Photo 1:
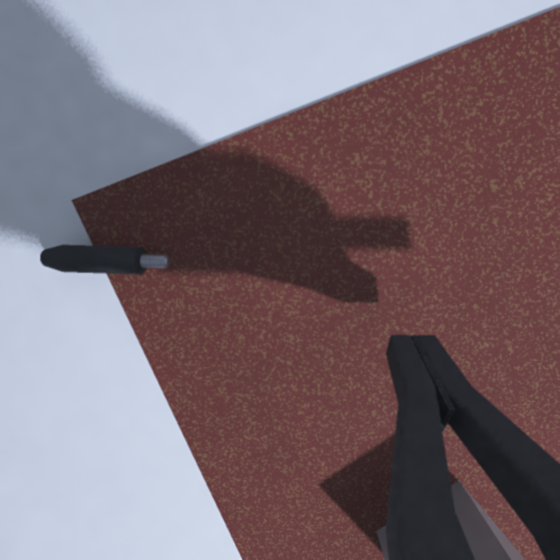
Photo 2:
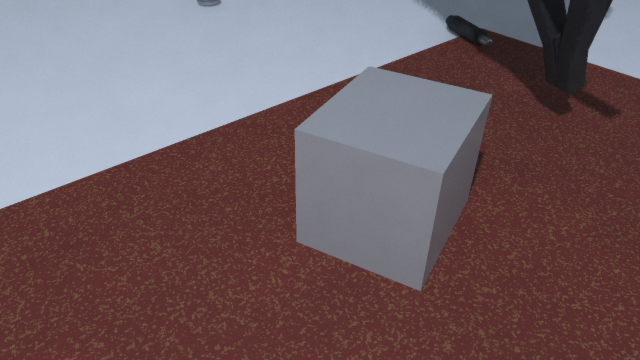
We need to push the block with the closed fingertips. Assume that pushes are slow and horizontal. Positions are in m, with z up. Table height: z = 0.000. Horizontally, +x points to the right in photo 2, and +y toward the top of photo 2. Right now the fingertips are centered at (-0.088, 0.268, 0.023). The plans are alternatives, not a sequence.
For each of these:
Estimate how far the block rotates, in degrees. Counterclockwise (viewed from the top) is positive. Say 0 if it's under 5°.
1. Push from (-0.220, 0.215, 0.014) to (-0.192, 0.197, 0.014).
0
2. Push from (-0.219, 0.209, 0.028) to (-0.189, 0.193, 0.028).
0
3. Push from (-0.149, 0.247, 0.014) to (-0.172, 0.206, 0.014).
0
